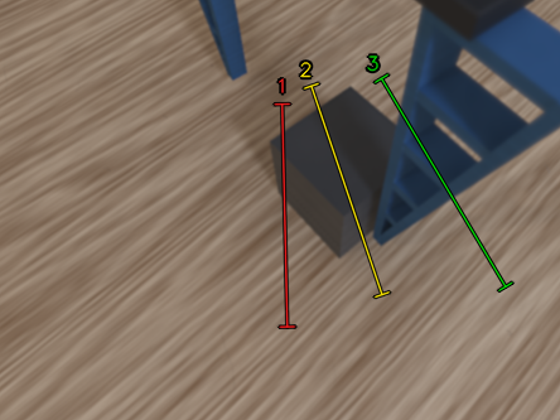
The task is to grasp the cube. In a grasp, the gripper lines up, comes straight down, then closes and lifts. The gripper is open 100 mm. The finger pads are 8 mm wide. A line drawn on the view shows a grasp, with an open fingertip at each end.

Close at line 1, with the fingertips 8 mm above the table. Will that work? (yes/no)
no
